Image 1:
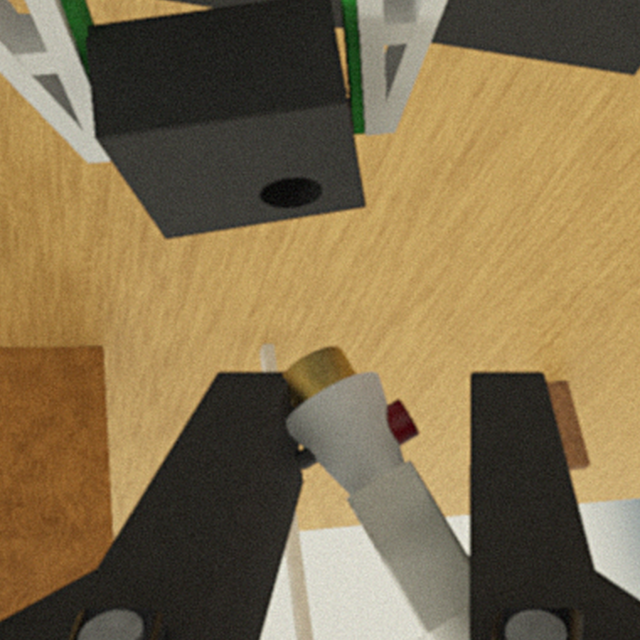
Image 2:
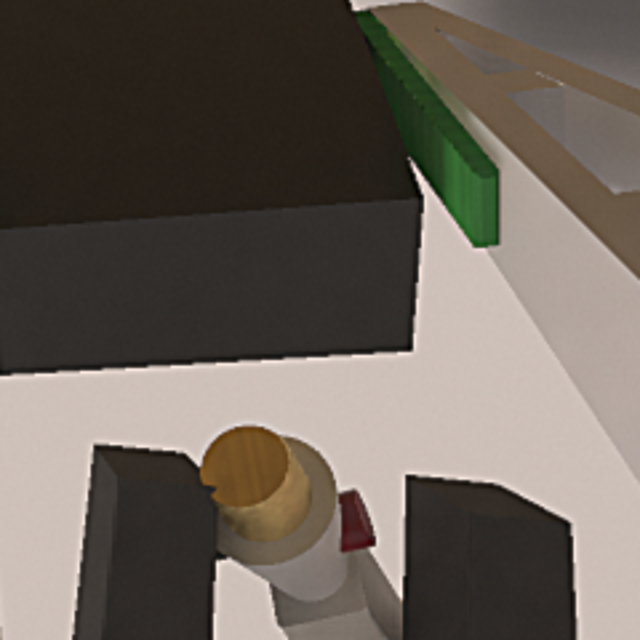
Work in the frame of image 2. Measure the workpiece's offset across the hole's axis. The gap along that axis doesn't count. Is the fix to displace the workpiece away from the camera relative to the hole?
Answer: Yes
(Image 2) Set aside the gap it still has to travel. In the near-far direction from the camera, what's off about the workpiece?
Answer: It's too near the camera.
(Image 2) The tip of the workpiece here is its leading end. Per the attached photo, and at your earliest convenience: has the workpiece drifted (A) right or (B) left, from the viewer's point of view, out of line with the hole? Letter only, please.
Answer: A
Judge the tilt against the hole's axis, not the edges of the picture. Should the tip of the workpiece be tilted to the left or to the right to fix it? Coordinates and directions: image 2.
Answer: The tip should be tilted to the right.
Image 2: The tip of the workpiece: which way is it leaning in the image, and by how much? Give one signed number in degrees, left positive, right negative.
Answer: 20°
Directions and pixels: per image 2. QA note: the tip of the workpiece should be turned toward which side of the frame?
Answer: Right
